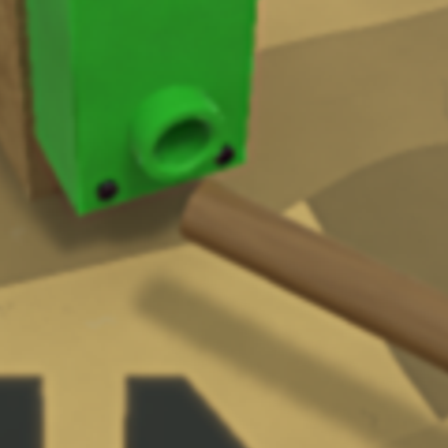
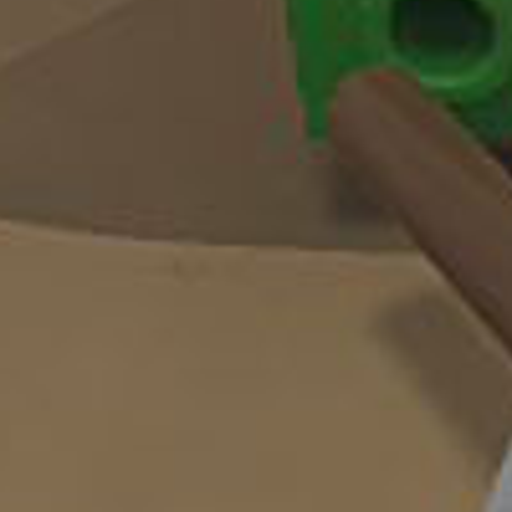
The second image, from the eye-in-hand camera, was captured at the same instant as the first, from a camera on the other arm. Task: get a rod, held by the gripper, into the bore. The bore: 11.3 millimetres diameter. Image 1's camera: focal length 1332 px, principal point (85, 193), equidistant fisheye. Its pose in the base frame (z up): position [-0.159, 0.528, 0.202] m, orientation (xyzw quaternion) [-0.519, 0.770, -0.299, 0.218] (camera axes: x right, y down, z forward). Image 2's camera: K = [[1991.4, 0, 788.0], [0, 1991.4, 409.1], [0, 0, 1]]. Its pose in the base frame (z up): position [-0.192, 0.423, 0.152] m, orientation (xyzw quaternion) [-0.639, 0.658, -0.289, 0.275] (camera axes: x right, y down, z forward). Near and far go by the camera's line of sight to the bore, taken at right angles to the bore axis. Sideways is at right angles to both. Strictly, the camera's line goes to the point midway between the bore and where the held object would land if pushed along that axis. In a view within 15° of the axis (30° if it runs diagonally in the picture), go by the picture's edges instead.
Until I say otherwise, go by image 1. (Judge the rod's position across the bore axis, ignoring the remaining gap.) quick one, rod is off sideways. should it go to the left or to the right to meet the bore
to the right
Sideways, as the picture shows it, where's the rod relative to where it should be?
Too far left
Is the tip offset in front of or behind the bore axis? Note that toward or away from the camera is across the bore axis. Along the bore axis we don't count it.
in front
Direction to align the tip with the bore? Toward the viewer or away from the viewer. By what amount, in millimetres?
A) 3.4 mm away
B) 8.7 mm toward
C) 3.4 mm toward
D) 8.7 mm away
A
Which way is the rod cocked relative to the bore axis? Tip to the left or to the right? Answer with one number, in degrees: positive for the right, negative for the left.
-29
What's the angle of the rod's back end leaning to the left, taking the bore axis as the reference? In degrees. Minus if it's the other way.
-29
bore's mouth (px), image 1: (184, 145)
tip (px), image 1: (198, 209)
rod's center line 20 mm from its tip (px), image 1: (300, 260)
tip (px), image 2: (374, 112)
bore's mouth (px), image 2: (440, 37)
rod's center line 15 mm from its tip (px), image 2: (440, 185)
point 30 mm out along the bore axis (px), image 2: (410, 207)
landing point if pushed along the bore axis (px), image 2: (393, 25)
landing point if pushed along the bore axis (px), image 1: (159, 147)
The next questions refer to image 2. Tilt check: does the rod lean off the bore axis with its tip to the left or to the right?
left
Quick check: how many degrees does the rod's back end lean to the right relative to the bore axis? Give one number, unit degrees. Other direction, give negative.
30
